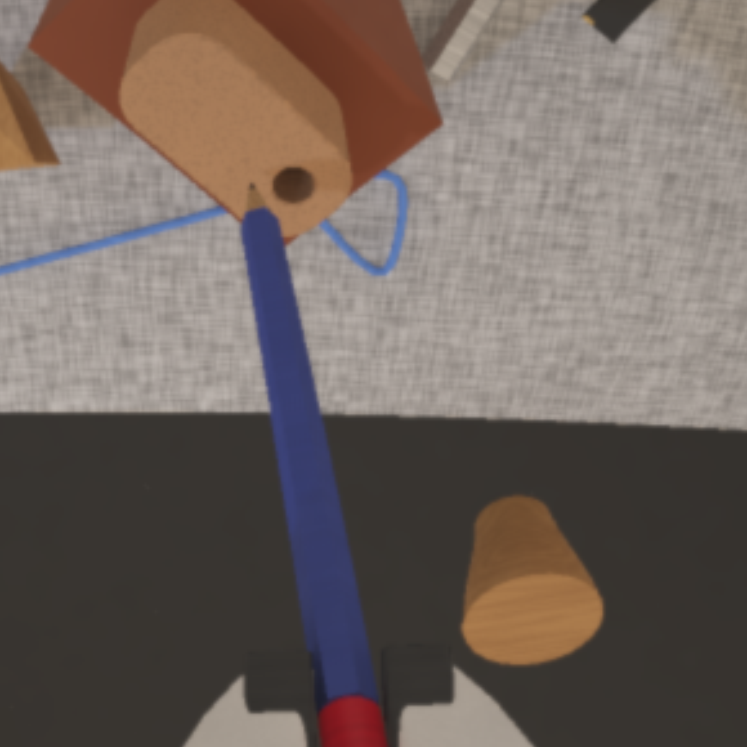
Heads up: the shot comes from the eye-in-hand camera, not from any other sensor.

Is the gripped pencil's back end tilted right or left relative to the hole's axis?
right
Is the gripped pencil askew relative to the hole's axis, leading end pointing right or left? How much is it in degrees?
left, 5.1°
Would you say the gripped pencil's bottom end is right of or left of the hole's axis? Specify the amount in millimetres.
left, 9.0 mm
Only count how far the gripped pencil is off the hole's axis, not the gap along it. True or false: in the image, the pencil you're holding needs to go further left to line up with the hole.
False
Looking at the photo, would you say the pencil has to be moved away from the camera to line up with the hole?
Yes
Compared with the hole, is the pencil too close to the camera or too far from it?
Too close
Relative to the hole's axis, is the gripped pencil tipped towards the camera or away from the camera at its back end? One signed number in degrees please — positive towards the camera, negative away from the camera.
0.2
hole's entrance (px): (293,186)
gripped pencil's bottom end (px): (251,184)
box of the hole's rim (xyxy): [272, 168, 314, 204]
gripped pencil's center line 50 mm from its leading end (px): (277,317)
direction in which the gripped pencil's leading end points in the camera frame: [-0.08, -0.75, 0.66]
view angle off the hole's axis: 28.8°
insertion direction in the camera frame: [0.01, -0.75, 0.66]
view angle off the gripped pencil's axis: 28.6°
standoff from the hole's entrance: 5.8 mm
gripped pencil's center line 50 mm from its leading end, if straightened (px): (252,319)
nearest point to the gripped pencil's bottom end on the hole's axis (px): (294,199)
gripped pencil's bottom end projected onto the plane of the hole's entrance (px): (251,171)
